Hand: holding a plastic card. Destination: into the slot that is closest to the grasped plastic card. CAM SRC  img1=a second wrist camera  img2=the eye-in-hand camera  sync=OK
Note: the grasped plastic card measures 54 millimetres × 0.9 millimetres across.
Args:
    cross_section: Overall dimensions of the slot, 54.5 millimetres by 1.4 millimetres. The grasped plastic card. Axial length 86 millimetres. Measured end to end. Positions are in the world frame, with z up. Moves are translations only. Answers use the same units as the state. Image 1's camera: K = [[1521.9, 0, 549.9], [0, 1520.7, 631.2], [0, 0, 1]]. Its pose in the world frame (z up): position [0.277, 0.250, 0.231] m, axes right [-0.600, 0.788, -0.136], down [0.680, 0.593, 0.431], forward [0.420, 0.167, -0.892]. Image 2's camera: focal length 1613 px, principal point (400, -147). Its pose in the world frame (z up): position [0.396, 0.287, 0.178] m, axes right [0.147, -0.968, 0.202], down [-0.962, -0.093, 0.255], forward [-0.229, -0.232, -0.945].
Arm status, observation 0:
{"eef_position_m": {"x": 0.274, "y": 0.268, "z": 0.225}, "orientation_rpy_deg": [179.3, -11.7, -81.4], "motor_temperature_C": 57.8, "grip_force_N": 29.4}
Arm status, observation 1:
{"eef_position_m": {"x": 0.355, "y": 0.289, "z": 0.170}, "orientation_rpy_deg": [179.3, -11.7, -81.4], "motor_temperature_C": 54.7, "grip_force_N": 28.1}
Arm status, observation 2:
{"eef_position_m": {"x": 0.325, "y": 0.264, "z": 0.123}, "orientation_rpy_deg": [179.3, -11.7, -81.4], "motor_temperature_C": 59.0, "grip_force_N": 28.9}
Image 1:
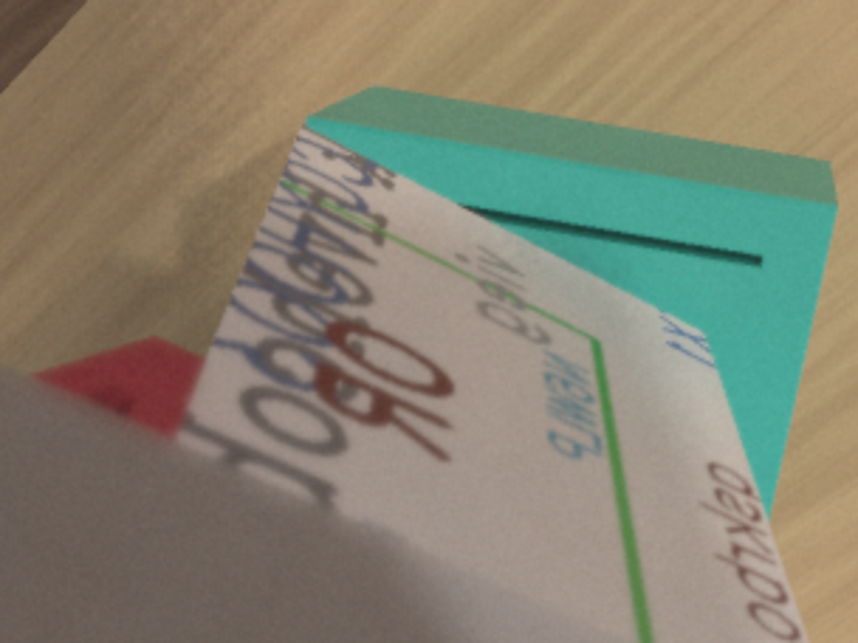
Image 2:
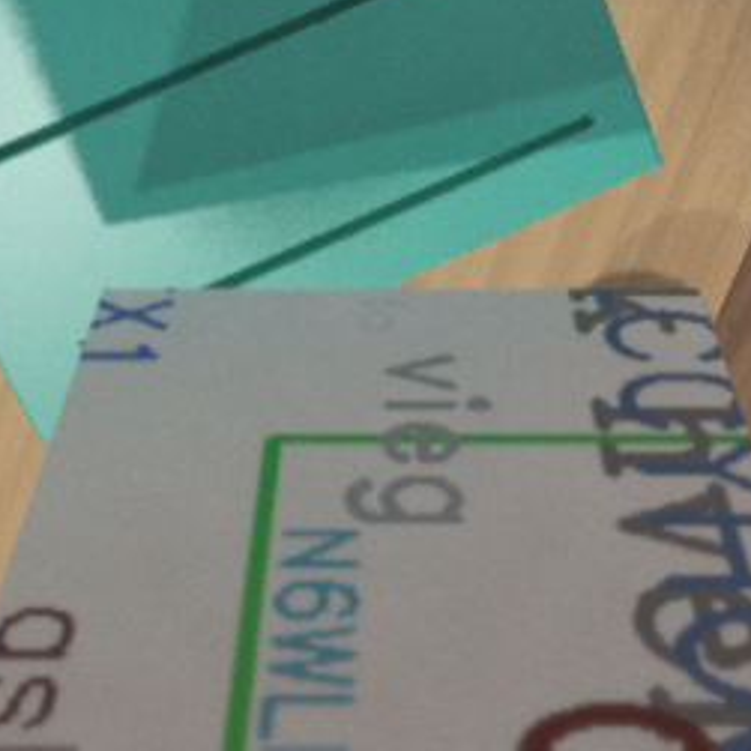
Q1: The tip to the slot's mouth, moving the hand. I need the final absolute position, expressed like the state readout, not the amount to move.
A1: {"x": 0.324, "y": 0.267, "z": 0.110}
